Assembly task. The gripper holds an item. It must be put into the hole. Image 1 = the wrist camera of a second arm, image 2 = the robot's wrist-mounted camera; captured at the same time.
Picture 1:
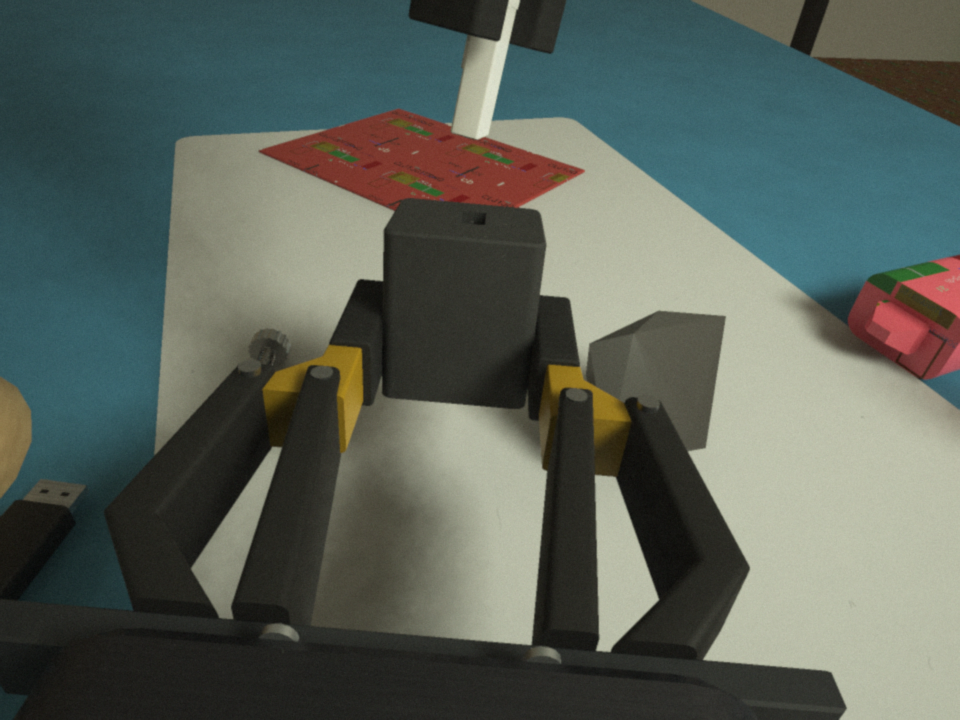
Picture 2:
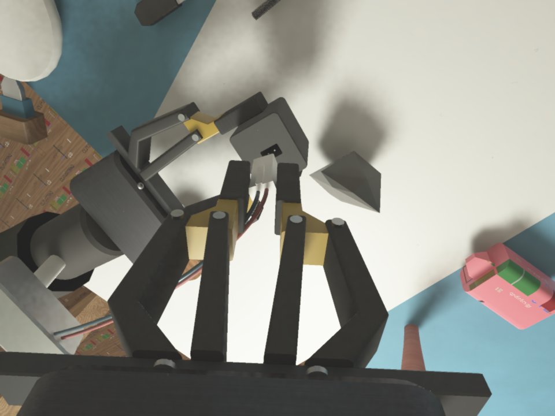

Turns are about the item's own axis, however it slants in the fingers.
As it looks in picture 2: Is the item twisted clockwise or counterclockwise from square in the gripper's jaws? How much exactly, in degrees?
counterclockwise, 22°
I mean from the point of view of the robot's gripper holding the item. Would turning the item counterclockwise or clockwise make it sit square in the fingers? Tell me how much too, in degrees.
clockwise, 22°
